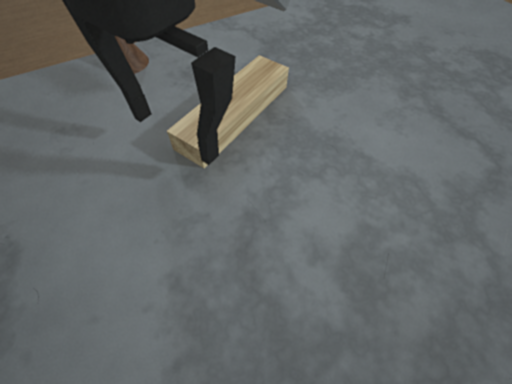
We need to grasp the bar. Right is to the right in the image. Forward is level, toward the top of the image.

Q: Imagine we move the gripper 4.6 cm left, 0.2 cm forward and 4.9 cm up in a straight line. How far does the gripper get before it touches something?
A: All the way
